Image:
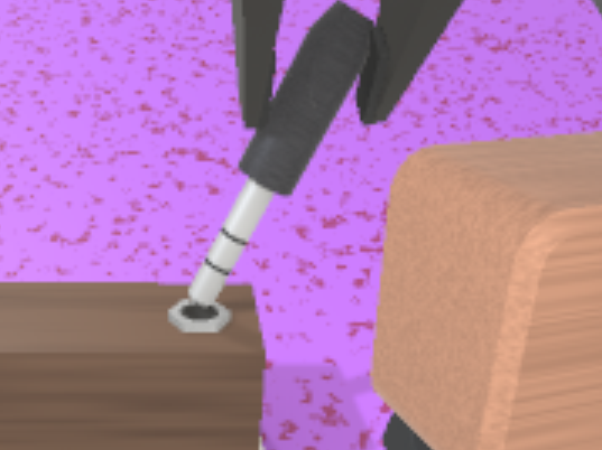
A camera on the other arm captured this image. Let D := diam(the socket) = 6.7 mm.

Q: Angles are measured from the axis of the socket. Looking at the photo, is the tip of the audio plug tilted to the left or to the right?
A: To the left.

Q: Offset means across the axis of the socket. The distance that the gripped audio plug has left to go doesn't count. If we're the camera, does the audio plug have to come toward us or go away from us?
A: toward us

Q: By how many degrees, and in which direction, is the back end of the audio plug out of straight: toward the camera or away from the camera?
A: 4°, away from the camera
